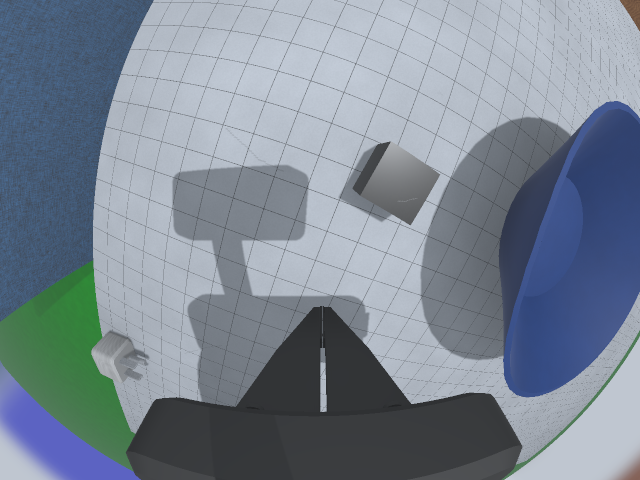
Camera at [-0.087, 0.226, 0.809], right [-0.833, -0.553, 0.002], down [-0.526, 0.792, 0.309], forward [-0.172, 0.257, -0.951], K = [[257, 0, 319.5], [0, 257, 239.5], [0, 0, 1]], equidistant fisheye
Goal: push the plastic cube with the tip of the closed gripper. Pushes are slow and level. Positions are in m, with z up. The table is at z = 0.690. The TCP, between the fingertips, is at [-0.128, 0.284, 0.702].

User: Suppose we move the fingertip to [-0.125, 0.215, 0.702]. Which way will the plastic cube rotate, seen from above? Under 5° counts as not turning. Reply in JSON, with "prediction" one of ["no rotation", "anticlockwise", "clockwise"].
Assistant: {"prediction": "anticlockwise"}
